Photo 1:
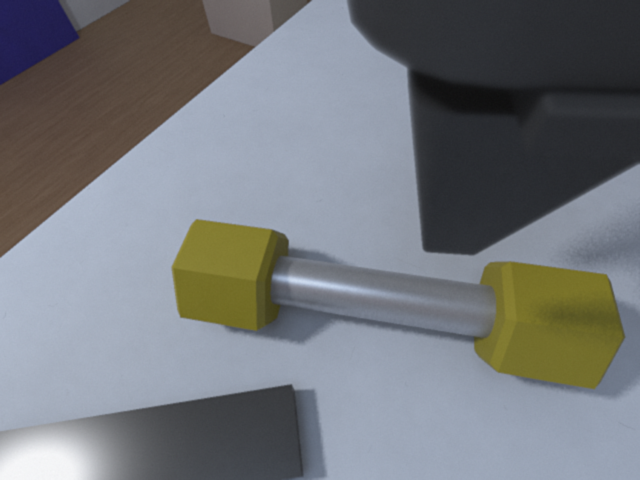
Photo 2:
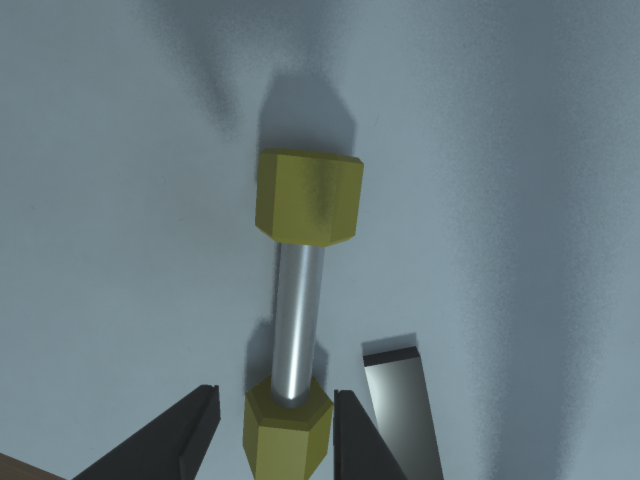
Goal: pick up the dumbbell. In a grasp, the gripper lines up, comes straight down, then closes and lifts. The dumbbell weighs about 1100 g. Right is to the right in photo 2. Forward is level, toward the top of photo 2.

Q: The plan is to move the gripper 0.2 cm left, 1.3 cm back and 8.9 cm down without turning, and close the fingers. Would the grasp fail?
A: No.
